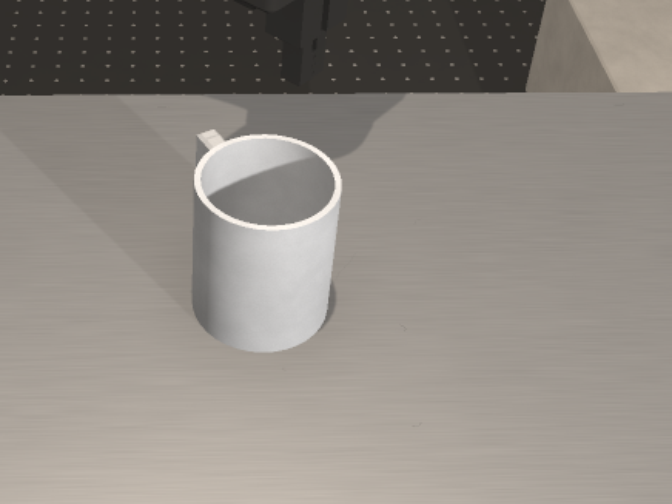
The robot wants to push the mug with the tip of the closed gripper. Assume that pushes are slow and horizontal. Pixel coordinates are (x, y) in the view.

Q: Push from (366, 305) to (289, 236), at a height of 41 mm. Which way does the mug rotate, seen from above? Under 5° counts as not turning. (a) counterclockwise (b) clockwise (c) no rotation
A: a
